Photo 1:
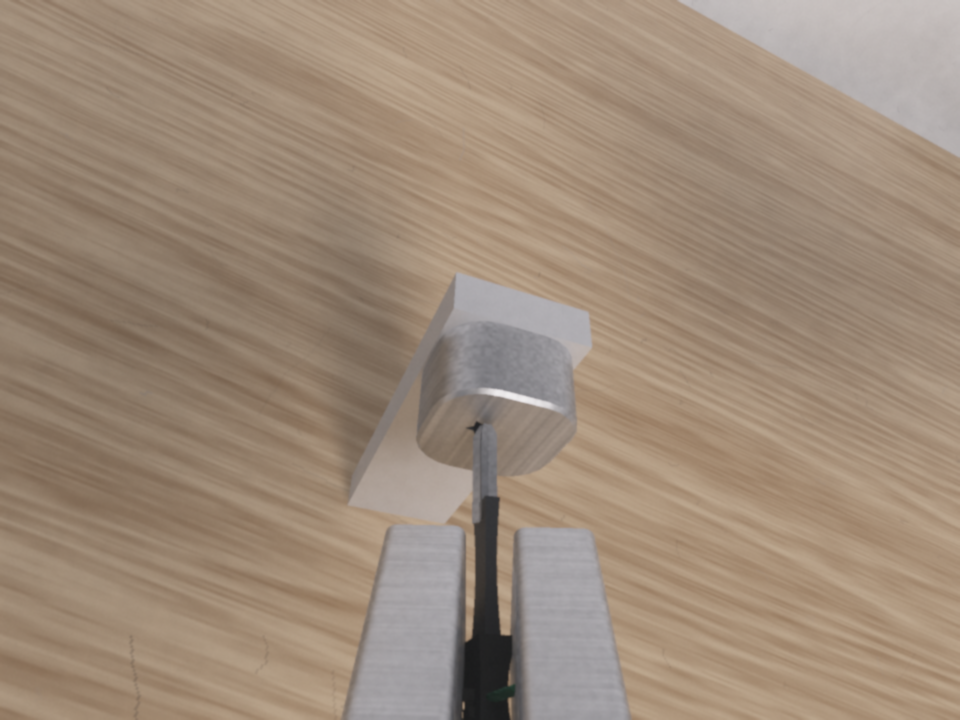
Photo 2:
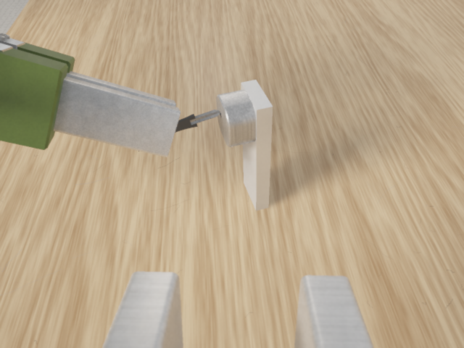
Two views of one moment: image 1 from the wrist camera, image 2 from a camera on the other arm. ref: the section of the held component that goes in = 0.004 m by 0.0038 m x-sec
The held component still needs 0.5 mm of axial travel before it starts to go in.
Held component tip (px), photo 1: (486, 425)
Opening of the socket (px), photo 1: (479, 428)
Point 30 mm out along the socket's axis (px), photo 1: (474, 616)
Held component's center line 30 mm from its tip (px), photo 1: (485, 623)
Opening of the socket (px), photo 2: (220, 114)
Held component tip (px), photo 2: (219, 112)
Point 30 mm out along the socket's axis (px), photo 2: (163, 126)
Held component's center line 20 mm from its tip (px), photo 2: (182, 124)
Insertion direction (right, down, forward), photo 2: [0.96, -0.23, 0.18]
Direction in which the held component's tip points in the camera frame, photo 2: [0.93, -0.33, 0.14]
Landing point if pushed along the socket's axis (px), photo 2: (220, 112)
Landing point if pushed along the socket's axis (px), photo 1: (486, 423)

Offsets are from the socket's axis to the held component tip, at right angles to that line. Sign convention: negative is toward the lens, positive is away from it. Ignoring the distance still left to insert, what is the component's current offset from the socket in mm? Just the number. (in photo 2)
-1.4

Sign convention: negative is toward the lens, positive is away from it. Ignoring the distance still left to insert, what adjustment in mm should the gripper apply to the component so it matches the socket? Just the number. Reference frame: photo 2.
1.4

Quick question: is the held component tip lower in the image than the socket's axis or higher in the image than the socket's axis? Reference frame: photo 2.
Higher

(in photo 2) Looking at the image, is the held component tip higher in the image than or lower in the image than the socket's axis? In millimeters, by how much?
Higher, 1.3 mm

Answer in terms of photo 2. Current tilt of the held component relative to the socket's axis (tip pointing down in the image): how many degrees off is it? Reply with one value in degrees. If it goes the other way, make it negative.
-6

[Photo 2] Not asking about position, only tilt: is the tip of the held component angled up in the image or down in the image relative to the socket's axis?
Up

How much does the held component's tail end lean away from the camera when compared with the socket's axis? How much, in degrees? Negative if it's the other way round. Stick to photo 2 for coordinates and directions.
1

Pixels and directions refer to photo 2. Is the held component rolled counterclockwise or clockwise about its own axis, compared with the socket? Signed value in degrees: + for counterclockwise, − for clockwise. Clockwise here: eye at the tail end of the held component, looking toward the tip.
5

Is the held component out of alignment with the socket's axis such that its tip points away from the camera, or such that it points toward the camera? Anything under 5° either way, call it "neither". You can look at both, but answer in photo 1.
Toward
